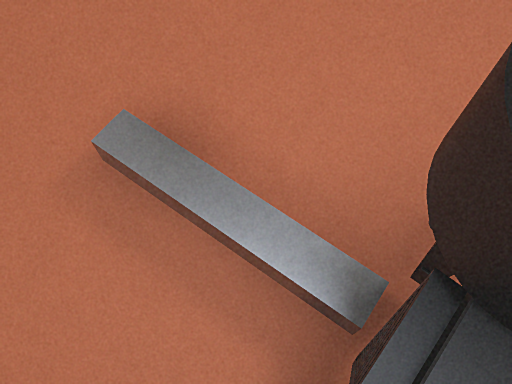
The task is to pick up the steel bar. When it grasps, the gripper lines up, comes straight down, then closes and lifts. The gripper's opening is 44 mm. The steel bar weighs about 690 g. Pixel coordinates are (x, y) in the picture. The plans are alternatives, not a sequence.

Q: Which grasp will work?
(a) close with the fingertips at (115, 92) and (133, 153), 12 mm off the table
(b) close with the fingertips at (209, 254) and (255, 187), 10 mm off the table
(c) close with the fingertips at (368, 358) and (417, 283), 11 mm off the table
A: (b)
